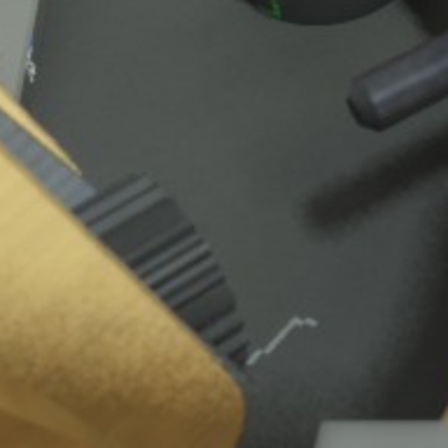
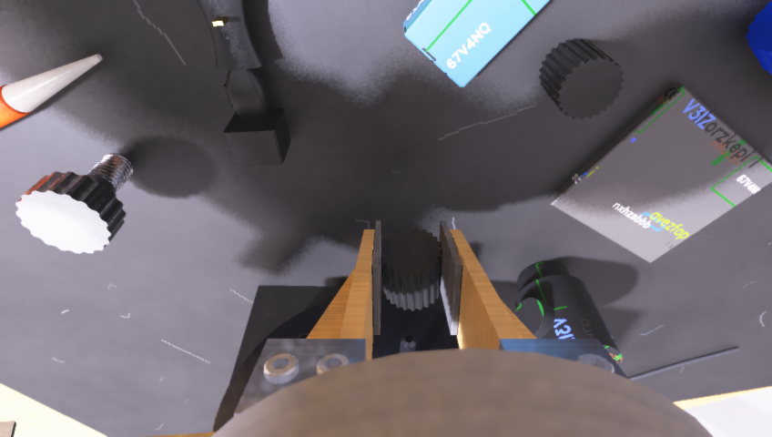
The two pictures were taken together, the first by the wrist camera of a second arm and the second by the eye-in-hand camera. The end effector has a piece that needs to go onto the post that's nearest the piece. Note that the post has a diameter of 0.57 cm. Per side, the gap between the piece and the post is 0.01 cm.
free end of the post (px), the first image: (354, 111)
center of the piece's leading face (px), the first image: (185, 270)
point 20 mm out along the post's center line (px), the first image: (158, 213)
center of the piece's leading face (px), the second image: (412, 286)
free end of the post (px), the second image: (408, 339)
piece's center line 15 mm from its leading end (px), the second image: (410, 259)
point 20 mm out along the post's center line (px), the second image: (413, 305)
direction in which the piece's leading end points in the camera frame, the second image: [0.08, 0.72, 0.69]
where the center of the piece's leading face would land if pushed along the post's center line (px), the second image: (408, 318)
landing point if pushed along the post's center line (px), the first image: (365, 174)

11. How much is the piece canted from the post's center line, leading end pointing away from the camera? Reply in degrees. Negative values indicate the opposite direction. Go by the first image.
+8

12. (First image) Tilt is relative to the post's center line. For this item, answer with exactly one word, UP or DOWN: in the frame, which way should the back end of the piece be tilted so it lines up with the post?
UP

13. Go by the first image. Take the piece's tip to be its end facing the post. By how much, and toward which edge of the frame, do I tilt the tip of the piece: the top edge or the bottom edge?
3° toward the bottom edge

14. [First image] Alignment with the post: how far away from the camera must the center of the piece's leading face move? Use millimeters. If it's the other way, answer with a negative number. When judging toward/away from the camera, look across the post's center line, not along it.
-7

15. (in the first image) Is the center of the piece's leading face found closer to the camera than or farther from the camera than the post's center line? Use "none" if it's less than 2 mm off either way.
farther

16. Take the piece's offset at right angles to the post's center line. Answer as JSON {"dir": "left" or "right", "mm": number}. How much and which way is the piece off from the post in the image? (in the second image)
{"dir": "left", "mm": 1}

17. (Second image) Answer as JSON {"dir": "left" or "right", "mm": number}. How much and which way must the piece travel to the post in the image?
{"dir": "right", "mm": 1}
